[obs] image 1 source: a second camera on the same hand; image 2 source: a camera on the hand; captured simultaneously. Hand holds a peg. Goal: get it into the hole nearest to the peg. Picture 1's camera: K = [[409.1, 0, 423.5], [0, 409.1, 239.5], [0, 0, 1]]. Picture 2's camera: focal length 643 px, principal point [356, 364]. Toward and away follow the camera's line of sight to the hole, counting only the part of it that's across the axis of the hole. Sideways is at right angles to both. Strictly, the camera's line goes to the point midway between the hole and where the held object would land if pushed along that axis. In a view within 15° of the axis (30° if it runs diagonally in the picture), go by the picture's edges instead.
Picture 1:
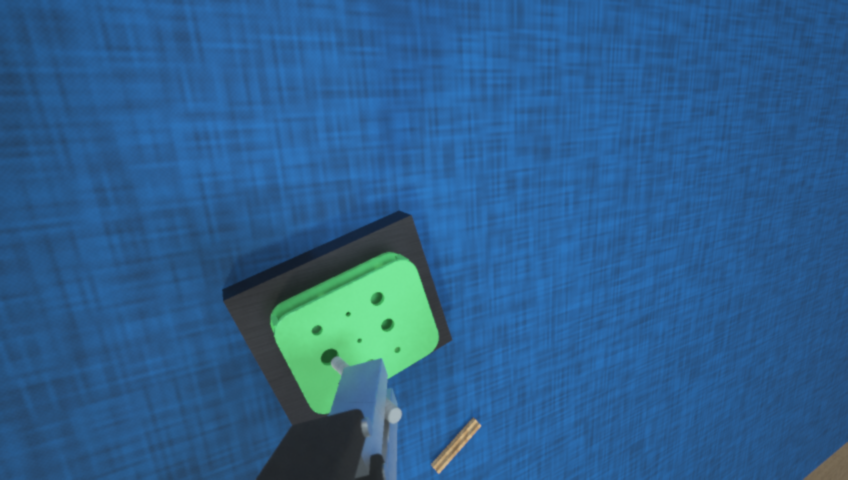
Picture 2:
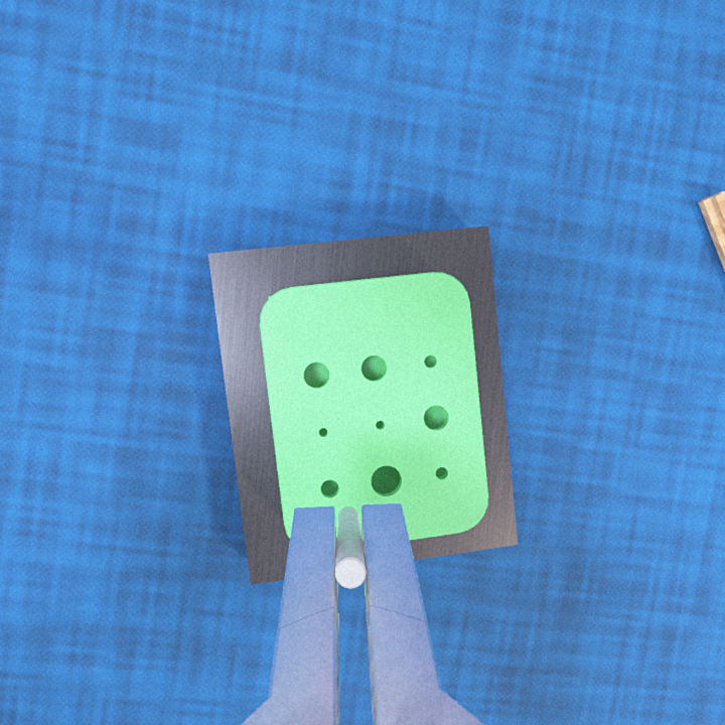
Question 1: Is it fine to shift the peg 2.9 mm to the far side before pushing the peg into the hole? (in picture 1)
No. That move goes the wrong way. Swing the peg's tail end 8 degrees left and 4 degrees to the far side, pivoting on its leading end. Move the peg 2.9 mm to the near side. Then push it straight in.
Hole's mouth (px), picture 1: [317, 330]
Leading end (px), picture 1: [336, 362]
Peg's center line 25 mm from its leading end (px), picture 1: [358, 382]
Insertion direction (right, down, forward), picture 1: [-0.45, -0.21, 0.87]
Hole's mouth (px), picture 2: [329, 488]
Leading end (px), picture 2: [348, 516]
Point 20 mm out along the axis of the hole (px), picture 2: [334, 507]
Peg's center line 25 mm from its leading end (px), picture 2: [349, 536]
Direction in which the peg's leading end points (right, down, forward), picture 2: [-0.02, 0.06, 1.00]
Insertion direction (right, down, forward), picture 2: [-0.11, -0.07, 0.99]
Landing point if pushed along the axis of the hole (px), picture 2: [338, 485]
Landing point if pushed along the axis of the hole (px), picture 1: [320, 334]
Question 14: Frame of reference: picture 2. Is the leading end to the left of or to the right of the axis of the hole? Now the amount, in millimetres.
Right, 2.9 mm
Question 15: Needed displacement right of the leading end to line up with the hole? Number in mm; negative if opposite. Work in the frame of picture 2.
-2.9
